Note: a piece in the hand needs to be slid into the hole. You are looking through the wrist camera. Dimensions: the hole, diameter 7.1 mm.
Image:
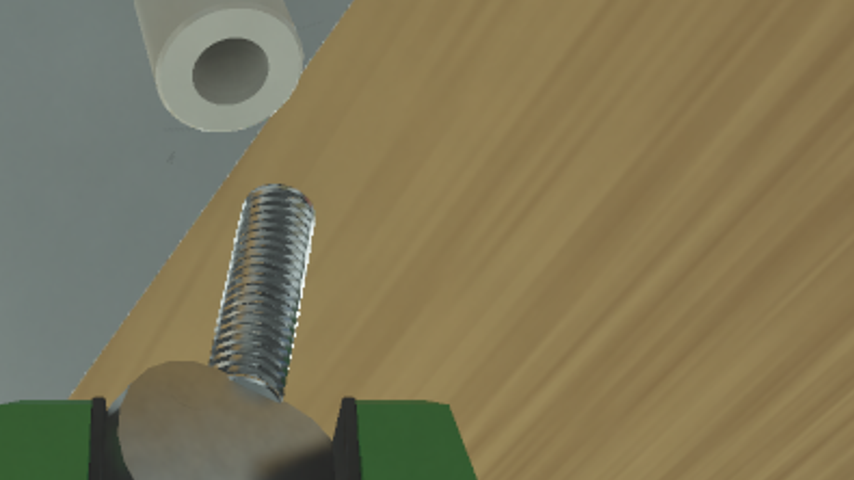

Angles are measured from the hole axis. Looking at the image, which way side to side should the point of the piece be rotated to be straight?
Left
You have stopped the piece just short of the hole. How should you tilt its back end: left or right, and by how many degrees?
Right, 21°
